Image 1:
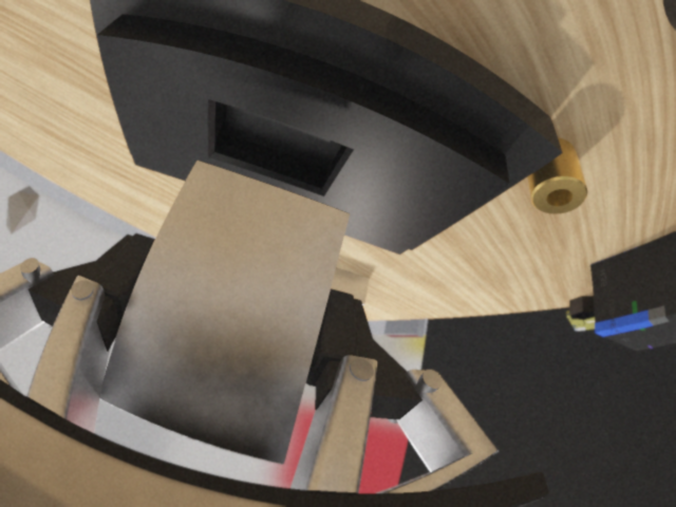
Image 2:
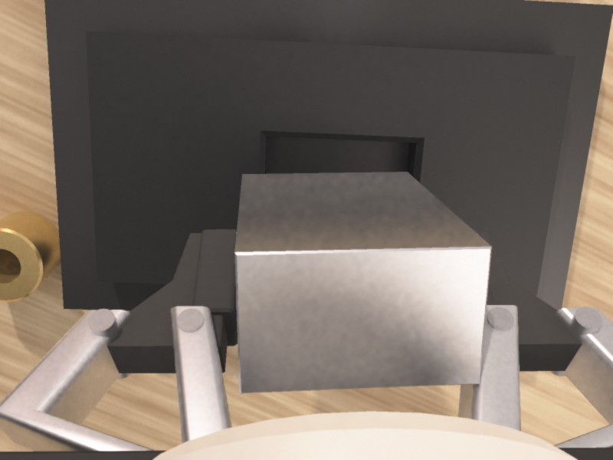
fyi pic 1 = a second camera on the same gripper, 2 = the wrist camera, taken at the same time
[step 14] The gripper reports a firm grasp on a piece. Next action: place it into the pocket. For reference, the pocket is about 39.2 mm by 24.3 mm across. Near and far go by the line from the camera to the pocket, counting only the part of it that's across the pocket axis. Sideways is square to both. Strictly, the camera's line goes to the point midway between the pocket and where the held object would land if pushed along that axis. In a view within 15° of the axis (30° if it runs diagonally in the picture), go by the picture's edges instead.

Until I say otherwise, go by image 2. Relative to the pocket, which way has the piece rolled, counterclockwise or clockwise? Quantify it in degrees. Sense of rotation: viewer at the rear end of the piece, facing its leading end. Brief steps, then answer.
Across its leading end, its midline runs from [243, 222] to [404, 219]
Matched to the pocket, that would run from [243, 218] to [404, 223]
So it's rolled about 3° counterclockwise
Answer: Counterclockwise, 3°
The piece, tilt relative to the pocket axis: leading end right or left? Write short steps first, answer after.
Leading end at [324, 220]
50 mm back along its center line: [357, 307]
If it were straight, that would be at [345, 305]
The difference has a component of 11.8 px right
At about 6.29 px/mm, that's 11.8 / 6.29 = 1.9 mm
Its rear end leans asin(1.9 / 50) = 2° that way, so its leading end points left
Answer: Left
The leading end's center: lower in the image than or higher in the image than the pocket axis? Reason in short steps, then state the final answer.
Leading end at [324, 220], pocket at [339, 186]
Gap along the axis ≈ 20.5 mm
Pushed straight in, it lands at [319, 200]
Its miss has a component of 13.2 px down in the image
Scale that way ≈ 3.71 px/mm
Offset = 13.2 / 3.71 = 3.6 mm
Answer: Lower
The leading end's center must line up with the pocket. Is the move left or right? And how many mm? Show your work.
Leading end at [324, 220], pocket at [339, 186]
Gap along the axis ≈ 20.5 mm
Pushed straight in, it lands at [319, 200]
Its miss has a component of 19.5 px left
Scale that way ≈ 3.79 px/mm
Offset = 19.5 / 3.79 = 5.1 mm
Answer: Right, 5.1 mm
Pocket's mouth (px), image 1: [272, 152]
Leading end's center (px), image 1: [267, 208]
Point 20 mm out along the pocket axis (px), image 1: [249, 207]
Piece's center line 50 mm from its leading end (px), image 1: [201, 403]
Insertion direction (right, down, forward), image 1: [0.20, -0.90, 0.39]
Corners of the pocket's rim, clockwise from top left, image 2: [266, 137], [417, 143], [408, 233], [263, 228]
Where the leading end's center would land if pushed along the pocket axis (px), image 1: [290, 149]
